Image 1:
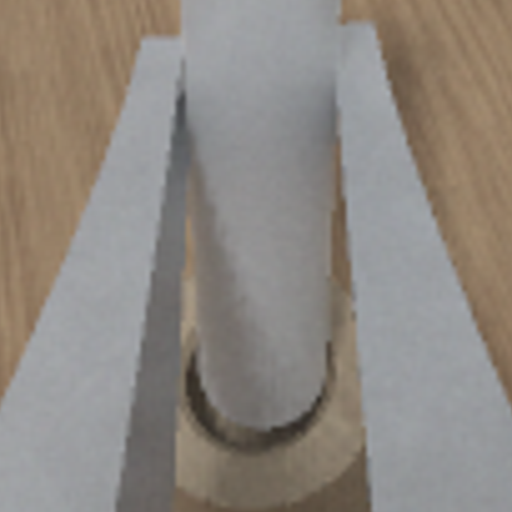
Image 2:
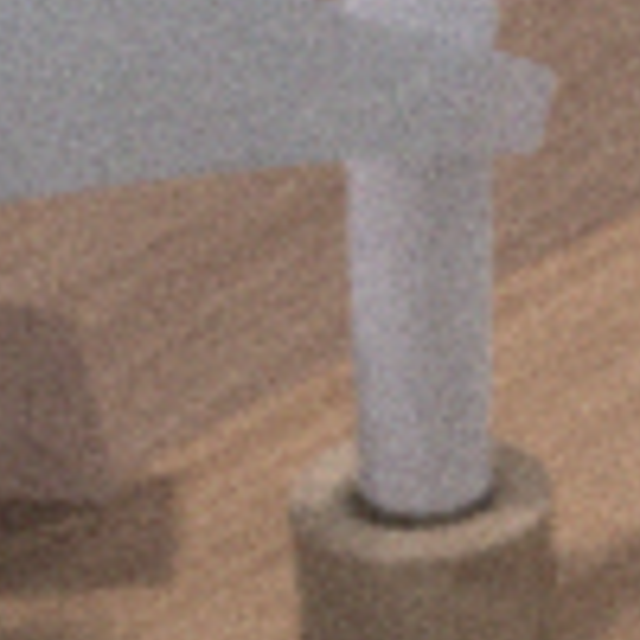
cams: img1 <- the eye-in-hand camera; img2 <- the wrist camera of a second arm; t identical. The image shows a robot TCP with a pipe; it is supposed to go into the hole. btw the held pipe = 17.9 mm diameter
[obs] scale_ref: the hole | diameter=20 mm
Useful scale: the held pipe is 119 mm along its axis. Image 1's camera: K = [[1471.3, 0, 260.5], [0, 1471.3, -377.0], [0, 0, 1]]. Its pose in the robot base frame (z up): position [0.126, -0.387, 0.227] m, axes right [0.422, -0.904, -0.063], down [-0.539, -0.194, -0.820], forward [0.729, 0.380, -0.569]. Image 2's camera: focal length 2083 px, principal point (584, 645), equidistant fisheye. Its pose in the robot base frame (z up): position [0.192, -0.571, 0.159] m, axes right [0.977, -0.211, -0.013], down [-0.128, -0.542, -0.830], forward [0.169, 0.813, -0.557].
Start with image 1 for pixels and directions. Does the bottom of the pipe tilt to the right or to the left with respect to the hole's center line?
Left
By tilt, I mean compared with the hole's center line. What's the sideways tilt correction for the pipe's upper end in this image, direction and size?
Left, 3°
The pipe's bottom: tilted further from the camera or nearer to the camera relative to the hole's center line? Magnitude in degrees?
0°
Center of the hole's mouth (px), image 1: (254, 372)
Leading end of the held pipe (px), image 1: (262, 363)
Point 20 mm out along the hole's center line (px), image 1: (245, 293)
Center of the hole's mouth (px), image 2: (419, 488)
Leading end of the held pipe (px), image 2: (423, 477)
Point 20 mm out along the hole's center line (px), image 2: (411, 354)
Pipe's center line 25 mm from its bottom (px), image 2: (421, 310)
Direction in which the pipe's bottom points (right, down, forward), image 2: [-0.03, 0.81, 0.59]
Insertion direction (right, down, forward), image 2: [0.01, 0.83, 0.56]
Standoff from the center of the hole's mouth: 2.2 mm
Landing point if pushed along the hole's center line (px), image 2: (424, 491)
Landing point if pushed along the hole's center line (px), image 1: (263, 372)
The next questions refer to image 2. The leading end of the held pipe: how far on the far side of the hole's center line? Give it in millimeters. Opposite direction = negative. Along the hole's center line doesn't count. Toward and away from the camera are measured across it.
-1.1
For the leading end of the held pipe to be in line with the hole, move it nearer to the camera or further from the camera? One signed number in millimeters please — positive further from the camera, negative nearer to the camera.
1.1
